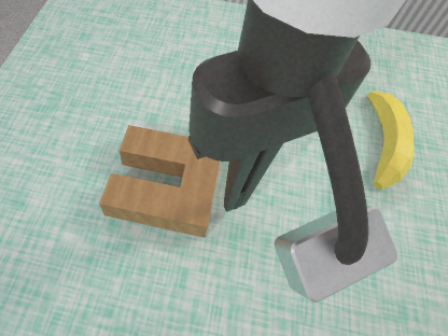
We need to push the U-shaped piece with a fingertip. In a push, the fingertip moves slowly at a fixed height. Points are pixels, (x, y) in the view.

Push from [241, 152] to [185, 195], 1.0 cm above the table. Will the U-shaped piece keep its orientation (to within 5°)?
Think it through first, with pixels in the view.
In the view, it goes mostly left.
The center of mass is at [168, 179].
The push's line passes below the center of mass.
Pushing left, below the center of mass, turns it clockwise.
Answer: No
